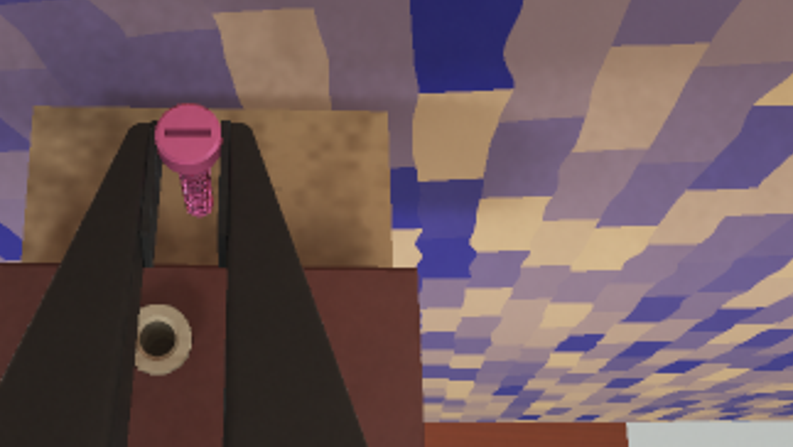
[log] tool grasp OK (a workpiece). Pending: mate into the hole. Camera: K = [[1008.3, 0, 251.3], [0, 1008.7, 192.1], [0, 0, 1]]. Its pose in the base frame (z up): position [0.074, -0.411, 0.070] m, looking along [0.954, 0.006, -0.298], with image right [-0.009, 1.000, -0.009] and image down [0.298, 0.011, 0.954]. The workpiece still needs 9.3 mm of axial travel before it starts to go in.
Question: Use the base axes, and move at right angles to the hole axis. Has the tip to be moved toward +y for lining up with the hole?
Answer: No

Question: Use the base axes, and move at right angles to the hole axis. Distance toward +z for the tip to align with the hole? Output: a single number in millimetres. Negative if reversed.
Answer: 17.3

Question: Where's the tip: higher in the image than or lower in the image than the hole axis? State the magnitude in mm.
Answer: 17.2 mm higher

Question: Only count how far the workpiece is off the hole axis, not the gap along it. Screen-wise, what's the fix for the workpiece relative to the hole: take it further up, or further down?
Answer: Take it further down on the screen.

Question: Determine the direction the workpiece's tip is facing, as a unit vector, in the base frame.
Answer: [1.00, 0.01, 0.02]

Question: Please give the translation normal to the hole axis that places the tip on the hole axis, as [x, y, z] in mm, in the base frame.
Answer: [-0.1, -5.9, 17.3]

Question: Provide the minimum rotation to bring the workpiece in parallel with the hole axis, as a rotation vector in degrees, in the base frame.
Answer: [0, 1, -1]

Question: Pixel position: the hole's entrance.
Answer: (157, 337)

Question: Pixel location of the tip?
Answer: (199, 204)

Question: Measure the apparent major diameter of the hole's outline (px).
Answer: 37

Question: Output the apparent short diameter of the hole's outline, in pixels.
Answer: 35

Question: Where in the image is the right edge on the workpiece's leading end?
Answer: (213, 204)

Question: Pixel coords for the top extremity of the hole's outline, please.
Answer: (157, 320)

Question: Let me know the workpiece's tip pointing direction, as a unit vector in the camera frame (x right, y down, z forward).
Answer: [0.00, 0.31, 0.95]

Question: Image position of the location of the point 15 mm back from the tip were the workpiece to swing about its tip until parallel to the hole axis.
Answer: (195, 169)

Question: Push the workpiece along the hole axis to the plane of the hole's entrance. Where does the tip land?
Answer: (201, 222)
